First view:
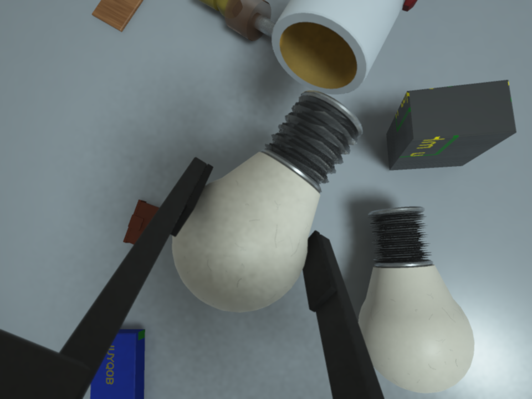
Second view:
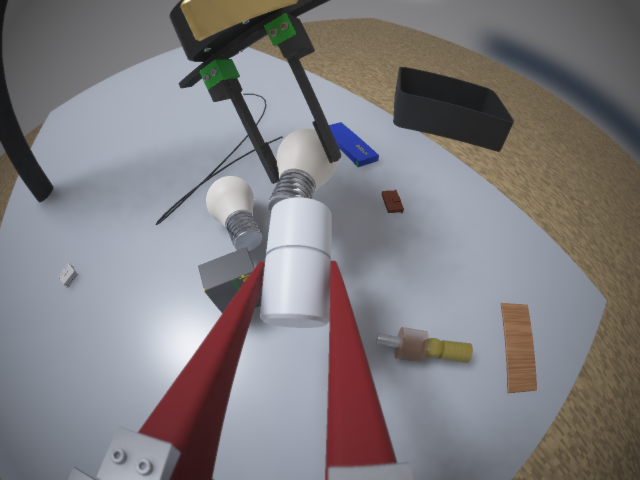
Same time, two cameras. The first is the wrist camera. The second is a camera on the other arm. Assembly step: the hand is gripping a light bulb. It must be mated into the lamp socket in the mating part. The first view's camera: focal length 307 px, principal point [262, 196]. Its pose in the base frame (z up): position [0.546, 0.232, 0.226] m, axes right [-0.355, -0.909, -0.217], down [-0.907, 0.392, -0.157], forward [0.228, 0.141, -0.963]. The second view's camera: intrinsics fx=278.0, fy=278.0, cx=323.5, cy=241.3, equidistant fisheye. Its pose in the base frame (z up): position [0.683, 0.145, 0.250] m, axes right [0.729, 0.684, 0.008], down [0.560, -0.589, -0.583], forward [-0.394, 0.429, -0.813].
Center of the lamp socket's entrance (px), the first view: [316, 58]
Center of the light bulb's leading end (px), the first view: [332, 113]
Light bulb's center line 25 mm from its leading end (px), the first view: [290, 171]
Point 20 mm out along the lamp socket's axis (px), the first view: [289, 107]
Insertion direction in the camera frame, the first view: [0.47, -0.86, 0.22]
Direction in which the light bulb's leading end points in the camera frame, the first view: [0.58, -0.81, -0.01]
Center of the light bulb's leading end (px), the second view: [286, 210]
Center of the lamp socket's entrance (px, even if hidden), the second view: [301, 214]
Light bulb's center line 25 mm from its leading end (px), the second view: [296, 184]
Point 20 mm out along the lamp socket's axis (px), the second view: [303, 185]
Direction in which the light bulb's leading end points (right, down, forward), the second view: [-0.19, 0.79, -0.58]
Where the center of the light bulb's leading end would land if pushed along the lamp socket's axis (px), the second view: [285, 223]
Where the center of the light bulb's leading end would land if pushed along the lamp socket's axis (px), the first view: [343, 92]
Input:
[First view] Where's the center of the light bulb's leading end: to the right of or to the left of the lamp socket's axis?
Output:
Right
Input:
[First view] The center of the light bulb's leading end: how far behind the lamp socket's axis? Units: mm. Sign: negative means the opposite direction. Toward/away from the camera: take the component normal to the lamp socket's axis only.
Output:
8.5
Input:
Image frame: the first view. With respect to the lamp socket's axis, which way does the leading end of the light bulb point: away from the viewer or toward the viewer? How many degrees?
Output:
13° toward
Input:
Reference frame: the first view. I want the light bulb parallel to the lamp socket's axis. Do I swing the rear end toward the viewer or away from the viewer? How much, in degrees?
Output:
13° toward
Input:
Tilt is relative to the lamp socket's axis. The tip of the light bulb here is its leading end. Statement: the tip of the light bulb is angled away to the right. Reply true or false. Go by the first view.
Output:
true
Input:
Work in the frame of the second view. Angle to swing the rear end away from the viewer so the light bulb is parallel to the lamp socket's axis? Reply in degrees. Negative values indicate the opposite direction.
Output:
-9
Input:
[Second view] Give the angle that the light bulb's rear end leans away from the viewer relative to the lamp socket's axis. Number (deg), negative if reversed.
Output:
9
